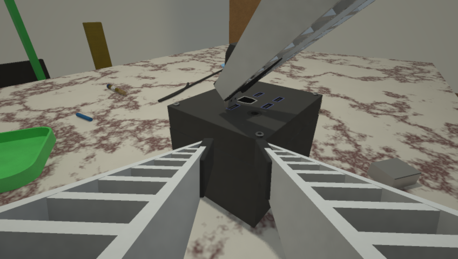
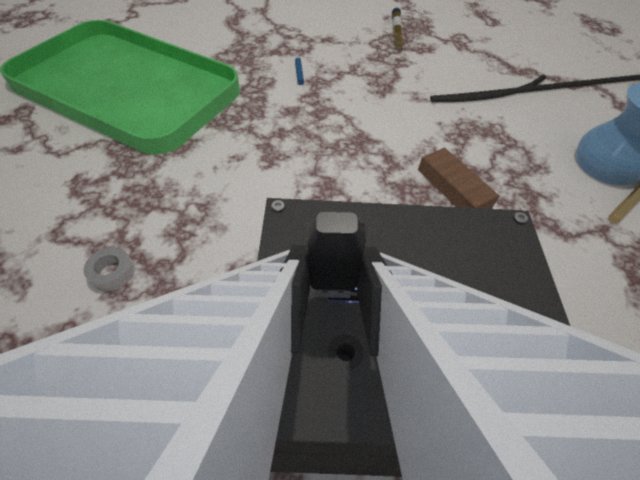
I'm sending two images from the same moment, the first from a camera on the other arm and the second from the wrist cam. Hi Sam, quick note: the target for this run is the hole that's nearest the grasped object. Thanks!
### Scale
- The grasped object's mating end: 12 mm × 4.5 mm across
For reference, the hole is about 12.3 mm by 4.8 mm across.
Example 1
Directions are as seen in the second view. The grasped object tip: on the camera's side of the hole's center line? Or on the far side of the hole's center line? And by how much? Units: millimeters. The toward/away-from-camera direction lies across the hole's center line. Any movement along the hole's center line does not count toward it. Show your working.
The second view: tip at [332, 291], hole at [345, 294]
The first view: tip at [230, 105], hole at [233, 106]
Let g be the gap along the axis, d the offset away from the second view's camera, and s the offset to the right in the second view
s ≈ -4.6 mm
In the second view it looks 0.2 mm out along the axis: 0.47 g + 0.88 d + 0.03 s = 0.2
In the first view it looks 1.4 mm out along the axis: 0.92 g + 0.27 d + 0.27 s = 1.4
Solving: g = 3.3 mm, d = -1.4 mm
=> 1.4 mm to the camera's side
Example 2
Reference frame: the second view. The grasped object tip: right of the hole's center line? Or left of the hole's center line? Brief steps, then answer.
Tip at [332, 291], hole at [345, 294]
Gap along the axis ≈ 3.2 mm
Pushed straight in, it lands at [332, 295]
Its miss has a component of 12.8 px left
Scale that way ≈ 2.79 px/mm
Offset = 12.8 / 2.79 = 4.6 mm
=> Left
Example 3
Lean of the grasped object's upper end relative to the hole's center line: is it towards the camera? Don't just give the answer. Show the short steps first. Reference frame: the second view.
If it were straight, the grasped object would be seen about 28° from end-on
It's seen about 21° from end-on
Its upper end leans 28 - 21 = 7° towards the camera, so its tip points away from the camera
=> Yes
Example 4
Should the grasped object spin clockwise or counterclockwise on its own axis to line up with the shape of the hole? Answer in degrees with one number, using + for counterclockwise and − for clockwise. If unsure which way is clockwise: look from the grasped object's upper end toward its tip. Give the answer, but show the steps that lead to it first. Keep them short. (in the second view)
Across its tip, its midline runs from [315, 291] to [349, 292]
Matched to the hole, that would run from [315, 291] to [349, 292]
So it's rolled about 0°
=> 0
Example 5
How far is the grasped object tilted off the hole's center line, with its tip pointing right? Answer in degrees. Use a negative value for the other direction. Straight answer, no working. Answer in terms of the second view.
1
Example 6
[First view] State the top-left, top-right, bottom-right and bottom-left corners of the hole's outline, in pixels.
[226, 108], [235, 104], [239, 105], [231, 109]
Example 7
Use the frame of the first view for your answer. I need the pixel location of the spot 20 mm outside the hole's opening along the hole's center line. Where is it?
[233, 83]
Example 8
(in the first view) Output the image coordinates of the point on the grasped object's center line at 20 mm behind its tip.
[232, 81]
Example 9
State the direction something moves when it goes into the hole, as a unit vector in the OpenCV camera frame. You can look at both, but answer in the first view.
[-0.01, 0.87, 0.49]
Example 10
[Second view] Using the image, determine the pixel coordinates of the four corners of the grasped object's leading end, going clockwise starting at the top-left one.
[315, 285], [349, 286], [349, 298], [315, 297]
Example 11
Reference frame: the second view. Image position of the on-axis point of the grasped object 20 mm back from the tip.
[334, 268]
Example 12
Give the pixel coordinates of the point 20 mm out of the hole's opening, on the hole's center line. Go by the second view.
[350, 265]
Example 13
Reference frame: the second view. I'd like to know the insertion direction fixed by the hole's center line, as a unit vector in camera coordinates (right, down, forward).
[-0.04, 0.59, 0.81]
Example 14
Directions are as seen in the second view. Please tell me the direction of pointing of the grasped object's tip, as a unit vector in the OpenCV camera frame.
[0.00, 0.48, 0.88]
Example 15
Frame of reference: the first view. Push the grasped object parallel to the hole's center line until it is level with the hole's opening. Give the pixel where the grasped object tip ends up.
[230, 108]
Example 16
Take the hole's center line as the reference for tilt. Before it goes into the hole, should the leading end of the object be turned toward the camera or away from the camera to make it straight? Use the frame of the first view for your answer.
toward
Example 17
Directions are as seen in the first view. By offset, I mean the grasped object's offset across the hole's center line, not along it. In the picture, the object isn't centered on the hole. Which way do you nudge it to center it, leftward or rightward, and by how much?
Rightward, 2.3 mm
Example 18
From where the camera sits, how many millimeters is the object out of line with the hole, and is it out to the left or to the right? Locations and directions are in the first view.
2.3 mm, to the left
